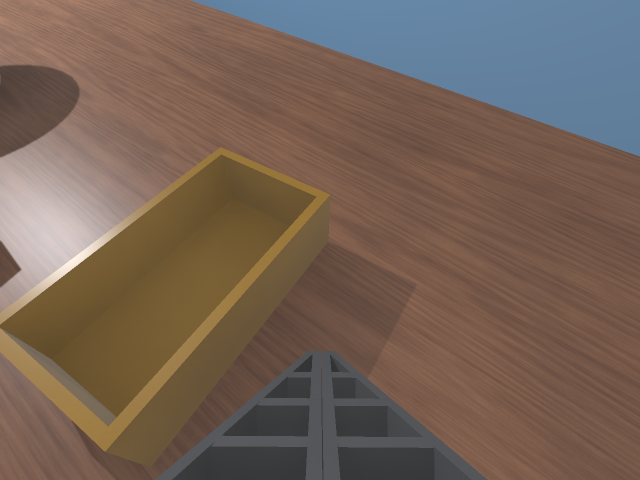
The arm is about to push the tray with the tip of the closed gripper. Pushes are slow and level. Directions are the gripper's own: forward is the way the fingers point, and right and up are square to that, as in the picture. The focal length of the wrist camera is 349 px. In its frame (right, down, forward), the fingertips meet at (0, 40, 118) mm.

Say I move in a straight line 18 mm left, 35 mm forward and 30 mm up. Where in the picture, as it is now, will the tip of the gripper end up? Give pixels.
(277, 248)

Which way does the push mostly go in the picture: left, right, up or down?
up

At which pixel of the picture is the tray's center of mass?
(195, 281)

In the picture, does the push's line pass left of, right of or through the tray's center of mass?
Right of it

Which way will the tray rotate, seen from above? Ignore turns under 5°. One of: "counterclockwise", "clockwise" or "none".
counterclockwise

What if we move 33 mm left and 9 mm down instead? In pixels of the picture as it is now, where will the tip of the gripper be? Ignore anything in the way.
(225, 381)

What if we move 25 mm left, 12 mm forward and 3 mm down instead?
(252, 348)

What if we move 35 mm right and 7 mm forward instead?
(419, 347)

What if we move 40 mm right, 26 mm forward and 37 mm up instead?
(422, 236)

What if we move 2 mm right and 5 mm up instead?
(328, 343)
